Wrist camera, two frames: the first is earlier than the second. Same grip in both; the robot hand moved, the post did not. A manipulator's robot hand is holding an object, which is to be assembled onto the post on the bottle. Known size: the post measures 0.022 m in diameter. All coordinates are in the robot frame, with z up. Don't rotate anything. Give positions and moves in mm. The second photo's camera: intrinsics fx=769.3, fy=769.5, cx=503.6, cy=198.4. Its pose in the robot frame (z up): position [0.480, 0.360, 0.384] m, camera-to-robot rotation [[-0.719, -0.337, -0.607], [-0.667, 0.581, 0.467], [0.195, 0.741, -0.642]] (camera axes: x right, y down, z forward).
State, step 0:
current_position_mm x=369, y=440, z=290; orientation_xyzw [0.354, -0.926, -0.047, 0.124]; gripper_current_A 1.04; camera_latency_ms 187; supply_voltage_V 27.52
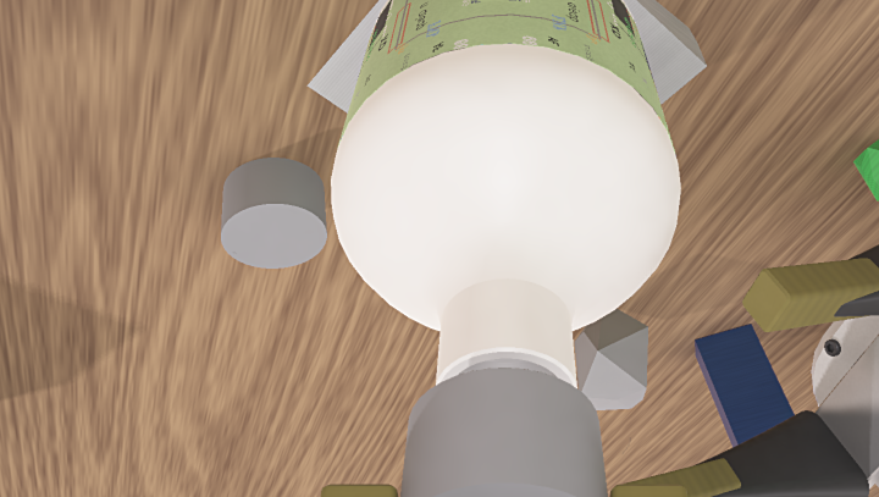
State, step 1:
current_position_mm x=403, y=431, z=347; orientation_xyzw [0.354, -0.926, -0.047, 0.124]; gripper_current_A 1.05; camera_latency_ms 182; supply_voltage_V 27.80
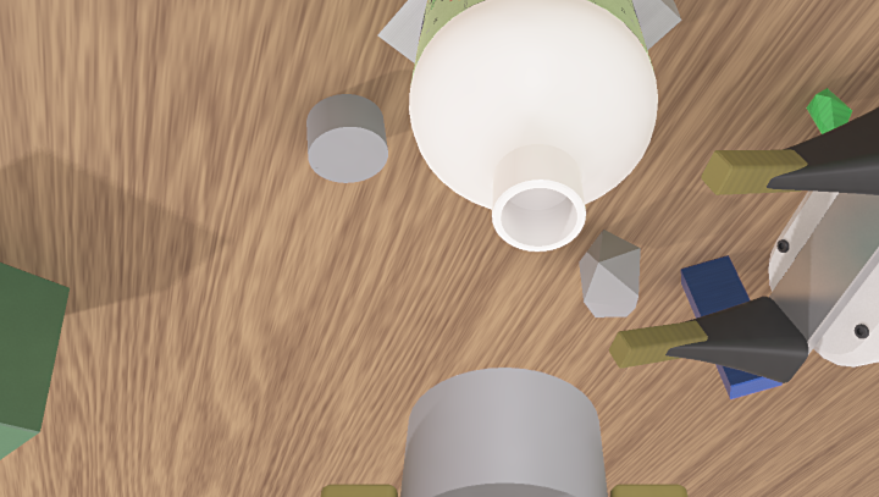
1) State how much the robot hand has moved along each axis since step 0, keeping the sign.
x=34, y=-9, z=57
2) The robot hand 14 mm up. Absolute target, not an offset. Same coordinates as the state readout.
x=403, y=431, z=361
